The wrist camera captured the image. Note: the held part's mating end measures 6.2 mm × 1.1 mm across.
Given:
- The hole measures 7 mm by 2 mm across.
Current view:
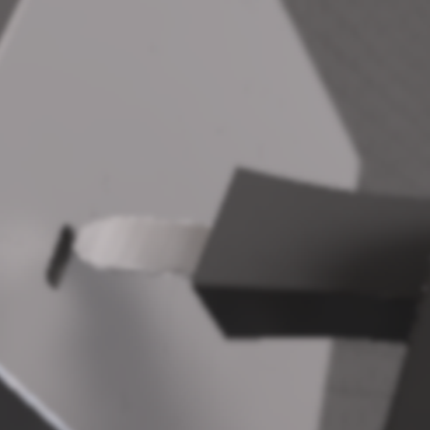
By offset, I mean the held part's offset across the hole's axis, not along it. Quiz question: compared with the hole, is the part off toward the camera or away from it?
Away from it
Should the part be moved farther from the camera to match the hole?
No
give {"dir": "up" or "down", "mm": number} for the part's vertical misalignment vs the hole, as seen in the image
{"dir": "up", "mm": 1}
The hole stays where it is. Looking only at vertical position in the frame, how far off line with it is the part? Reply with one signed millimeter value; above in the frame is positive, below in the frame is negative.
+1 mm
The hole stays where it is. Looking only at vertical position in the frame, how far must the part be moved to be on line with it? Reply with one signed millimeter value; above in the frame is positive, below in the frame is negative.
-1 mm
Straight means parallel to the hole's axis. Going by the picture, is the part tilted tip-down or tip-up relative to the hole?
tip-up
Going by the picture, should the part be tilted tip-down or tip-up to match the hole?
tip-down
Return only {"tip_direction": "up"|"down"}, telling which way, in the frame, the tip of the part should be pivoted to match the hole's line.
{"tip_direction": "down"}
